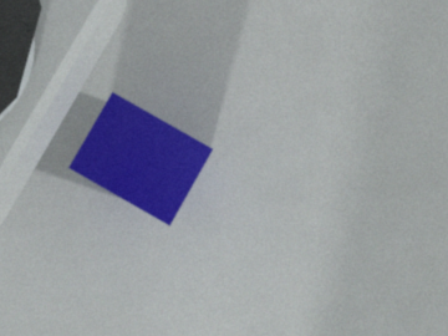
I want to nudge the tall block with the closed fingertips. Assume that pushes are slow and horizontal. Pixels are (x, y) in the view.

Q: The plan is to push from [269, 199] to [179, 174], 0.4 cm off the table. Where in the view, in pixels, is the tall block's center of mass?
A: [146, 160]

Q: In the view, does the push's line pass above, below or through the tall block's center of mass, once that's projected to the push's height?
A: Through it

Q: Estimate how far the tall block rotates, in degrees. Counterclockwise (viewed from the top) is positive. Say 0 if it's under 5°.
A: 0
